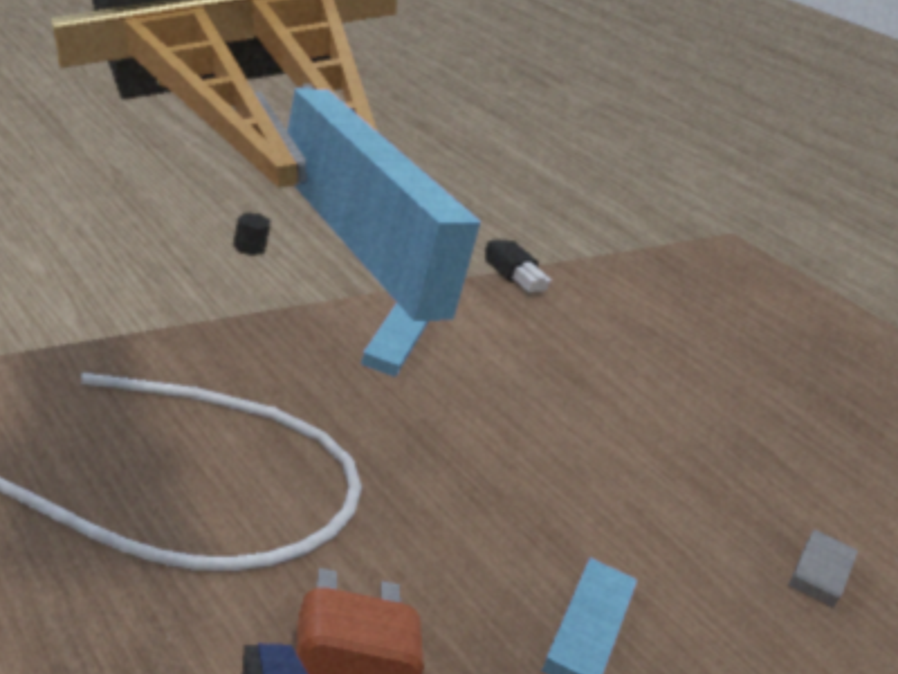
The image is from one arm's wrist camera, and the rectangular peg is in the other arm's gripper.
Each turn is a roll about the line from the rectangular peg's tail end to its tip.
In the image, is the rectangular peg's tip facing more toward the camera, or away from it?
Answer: Toward
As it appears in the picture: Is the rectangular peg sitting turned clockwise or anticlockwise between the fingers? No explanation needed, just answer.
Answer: Clockwise
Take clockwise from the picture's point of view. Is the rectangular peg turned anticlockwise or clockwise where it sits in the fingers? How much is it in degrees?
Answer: 12.8 deg clockwise
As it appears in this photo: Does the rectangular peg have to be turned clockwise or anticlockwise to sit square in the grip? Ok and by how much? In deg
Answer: 12.8 deg anticlockwise
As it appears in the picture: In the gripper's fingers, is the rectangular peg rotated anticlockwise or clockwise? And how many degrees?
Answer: 12.8 deg clockwise
